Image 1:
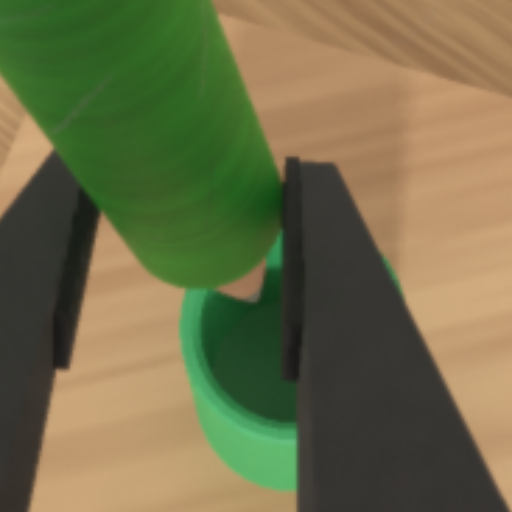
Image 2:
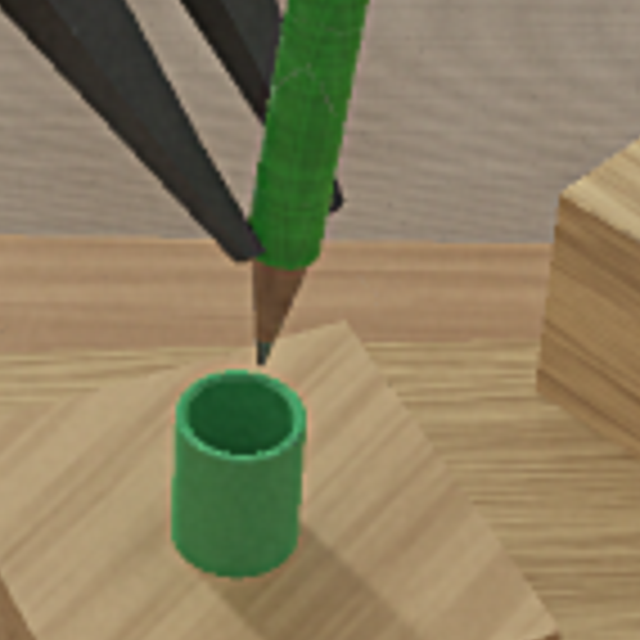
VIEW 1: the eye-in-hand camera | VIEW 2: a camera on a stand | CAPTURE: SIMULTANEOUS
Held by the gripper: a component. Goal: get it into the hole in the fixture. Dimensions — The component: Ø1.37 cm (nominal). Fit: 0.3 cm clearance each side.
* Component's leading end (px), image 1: x=252, y=295
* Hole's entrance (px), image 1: x=294, y=322
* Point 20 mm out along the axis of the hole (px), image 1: x=295, y=267
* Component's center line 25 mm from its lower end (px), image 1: x=208, y=214
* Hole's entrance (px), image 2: x=241, y=413
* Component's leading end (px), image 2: x=260, y=364
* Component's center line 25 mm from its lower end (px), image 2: x=280, y=254
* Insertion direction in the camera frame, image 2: [0.01, 0.79, 0.62]
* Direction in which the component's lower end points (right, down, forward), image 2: [-0.10, 0.83, 0.55]
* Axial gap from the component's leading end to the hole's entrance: 9.9 mm
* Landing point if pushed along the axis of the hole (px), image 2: x=258, y=404
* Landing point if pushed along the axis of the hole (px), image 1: x=254, y=321
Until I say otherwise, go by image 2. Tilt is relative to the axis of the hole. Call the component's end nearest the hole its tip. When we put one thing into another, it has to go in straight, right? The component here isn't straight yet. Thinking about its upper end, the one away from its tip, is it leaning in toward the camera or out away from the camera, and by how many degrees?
Out away from the camera, 5 degrees.
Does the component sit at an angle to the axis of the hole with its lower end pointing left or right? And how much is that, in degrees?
6° left
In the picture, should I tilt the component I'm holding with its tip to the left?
No
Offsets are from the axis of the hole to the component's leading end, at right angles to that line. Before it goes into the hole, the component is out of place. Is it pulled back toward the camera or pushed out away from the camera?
Pushed out
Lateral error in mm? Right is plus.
3.0 mm
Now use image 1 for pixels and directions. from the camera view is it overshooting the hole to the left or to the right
to the left
